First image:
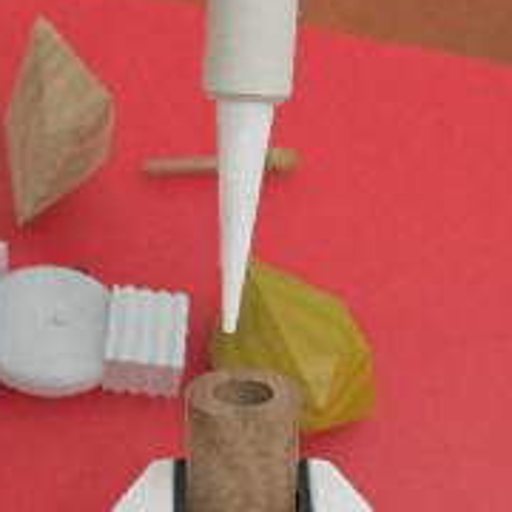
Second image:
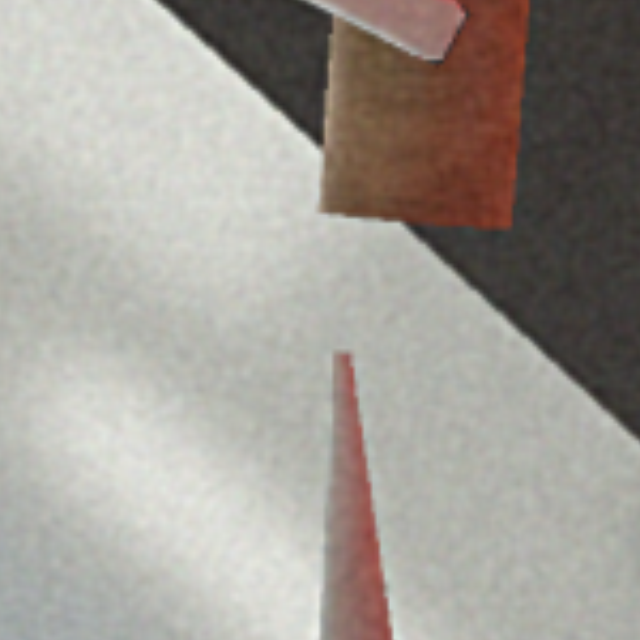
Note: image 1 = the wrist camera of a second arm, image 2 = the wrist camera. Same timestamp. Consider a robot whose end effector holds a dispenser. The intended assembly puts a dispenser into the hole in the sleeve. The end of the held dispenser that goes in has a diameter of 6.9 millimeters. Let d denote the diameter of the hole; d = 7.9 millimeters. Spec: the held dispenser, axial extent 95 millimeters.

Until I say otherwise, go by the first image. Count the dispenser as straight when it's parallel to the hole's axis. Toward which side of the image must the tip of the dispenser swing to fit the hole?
Right

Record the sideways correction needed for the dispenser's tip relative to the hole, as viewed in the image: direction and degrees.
Right, 3°

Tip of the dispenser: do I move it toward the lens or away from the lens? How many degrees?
Away from the lens, 6°

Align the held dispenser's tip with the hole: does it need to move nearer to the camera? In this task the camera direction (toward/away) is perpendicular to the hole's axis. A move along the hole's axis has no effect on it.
no

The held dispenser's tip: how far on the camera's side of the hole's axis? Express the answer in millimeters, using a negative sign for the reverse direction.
5

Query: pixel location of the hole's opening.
(243, 392)

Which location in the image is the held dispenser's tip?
(228, 330)

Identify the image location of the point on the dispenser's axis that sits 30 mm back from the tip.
(246, 82)

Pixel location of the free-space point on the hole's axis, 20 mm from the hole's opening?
(246, 245)

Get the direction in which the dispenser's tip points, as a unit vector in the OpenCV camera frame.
[-0.07, 1.00, 0.00]

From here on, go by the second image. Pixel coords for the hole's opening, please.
(414, 218)

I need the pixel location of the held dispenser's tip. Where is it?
(341, 352)

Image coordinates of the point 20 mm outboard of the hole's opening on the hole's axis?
(395, 474)

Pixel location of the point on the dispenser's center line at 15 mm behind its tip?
(350, 540)

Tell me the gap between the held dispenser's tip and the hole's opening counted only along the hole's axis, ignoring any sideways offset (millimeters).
11 mm

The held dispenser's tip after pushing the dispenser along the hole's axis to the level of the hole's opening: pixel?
(351, 214)

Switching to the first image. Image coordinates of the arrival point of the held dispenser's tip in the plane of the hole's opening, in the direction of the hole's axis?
(227, 407)

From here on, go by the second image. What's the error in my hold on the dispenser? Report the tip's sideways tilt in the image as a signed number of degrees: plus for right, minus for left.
-7°

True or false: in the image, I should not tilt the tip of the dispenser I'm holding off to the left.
True
